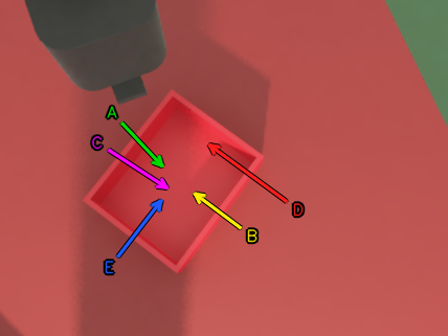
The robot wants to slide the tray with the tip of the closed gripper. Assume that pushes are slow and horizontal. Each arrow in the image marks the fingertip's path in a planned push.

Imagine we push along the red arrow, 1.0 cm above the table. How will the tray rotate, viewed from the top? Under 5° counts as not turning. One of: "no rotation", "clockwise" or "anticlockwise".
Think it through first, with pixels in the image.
The push goes from [286, 201] to [209, 145].
In the image, it goes mostly left.
The center of mass is at [177, 182].
The push's line passes above the center of mass.
Pushing left, above the center of mass, turns it counterclockwise.
Answer: anticlockwise
